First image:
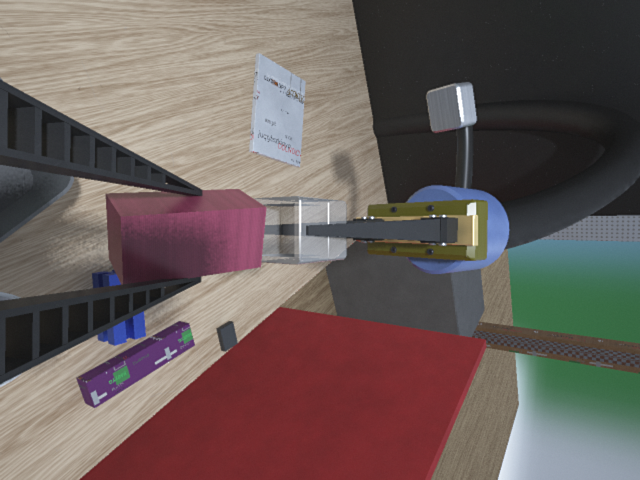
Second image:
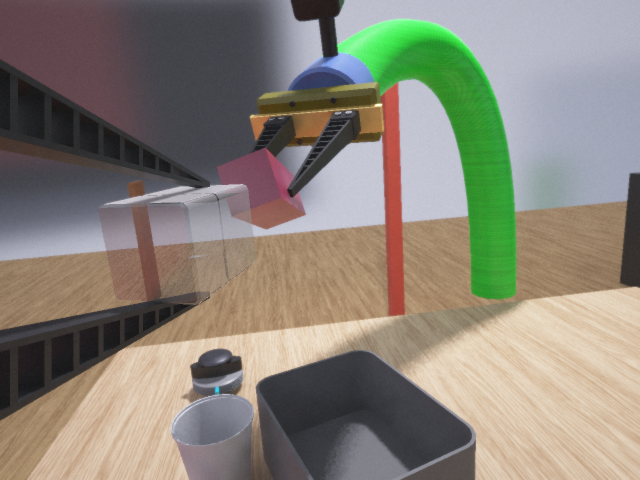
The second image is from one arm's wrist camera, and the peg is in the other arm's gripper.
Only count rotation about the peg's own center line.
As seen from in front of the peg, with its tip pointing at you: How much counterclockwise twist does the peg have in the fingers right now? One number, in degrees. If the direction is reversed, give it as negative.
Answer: 21
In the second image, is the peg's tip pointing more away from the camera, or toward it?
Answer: toward
